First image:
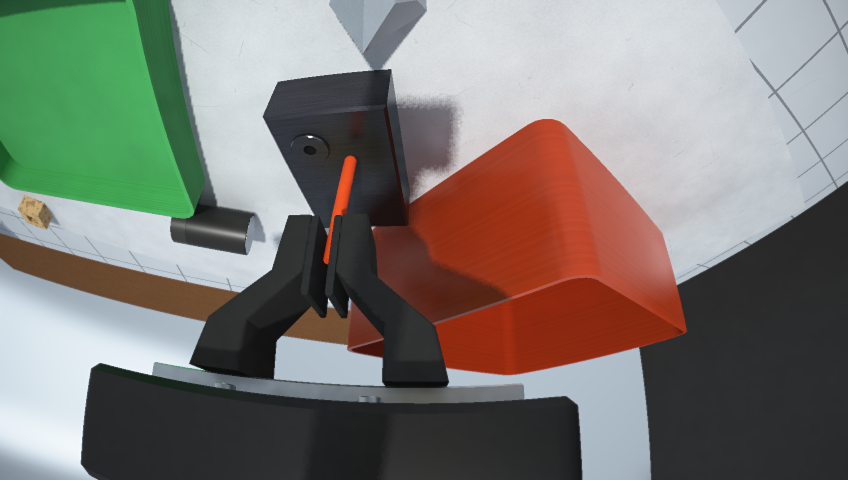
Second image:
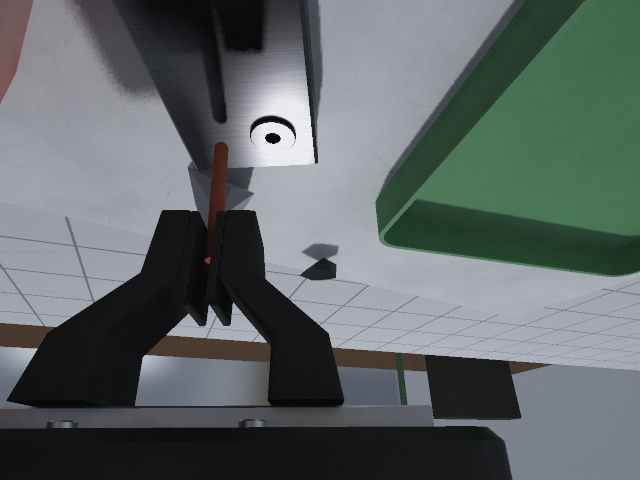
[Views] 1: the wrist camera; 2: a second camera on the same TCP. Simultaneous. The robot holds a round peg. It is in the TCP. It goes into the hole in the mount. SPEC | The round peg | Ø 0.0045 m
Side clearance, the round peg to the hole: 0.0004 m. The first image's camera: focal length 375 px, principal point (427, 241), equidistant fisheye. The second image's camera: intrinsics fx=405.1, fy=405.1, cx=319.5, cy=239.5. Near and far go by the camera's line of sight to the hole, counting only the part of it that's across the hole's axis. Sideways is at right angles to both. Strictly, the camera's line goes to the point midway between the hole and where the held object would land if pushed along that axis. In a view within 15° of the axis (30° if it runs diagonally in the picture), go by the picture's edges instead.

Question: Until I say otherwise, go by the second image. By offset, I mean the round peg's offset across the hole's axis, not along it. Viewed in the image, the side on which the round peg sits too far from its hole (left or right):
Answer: Left
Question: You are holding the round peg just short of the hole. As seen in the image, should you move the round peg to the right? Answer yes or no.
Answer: Yes
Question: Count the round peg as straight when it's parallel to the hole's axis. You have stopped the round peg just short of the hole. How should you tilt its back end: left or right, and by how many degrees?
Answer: Left, 2°
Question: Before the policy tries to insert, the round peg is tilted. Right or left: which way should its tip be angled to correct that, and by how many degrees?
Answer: Right, 2 degrees
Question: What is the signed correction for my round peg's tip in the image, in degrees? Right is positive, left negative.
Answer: 2°
